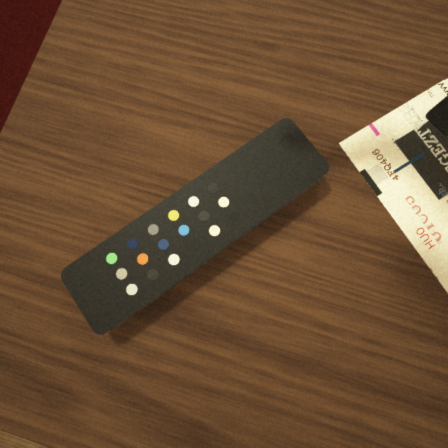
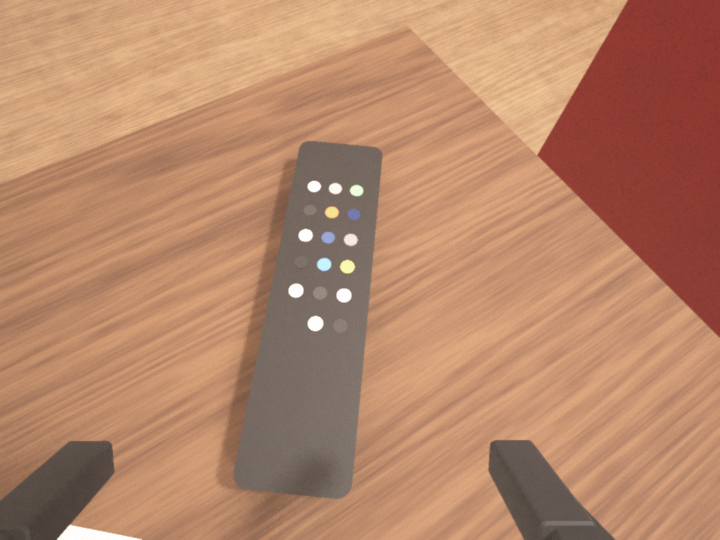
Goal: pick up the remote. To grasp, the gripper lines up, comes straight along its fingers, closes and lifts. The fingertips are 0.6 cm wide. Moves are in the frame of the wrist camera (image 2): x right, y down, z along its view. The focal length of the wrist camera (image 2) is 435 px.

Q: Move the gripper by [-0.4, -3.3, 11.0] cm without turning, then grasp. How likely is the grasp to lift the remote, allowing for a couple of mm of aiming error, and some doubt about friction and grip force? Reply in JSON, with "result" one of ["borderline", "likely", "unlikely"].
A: {"result": "borderline"}
